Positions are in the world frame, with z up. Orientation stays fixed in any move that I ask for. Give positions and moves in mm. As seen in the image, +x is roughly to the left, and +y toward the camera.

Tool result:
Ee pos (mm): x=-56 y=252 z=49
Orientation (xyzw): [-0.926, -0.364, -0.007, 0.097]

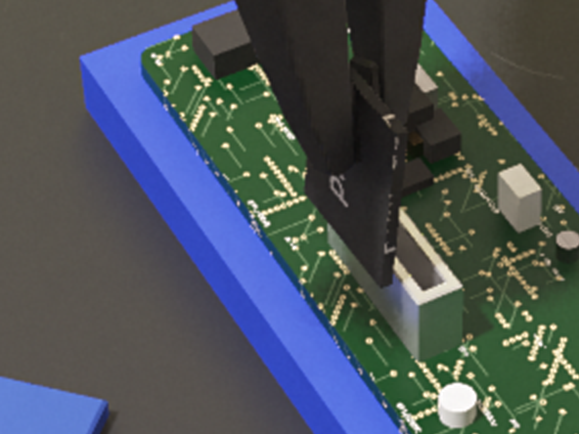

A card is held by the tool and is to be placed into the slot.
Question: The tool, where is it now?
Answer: x=-56 y=252 z=49

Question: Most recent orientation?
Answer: [-0.926, -0.364, -0.007, 0.097]

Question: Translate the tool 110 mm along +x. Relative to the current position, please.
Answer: x=110 y=0 z=0

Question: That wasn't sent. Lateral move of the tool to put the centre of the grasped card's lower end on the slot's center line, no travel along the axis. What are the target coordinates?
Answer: x=-63 y=251 z=49
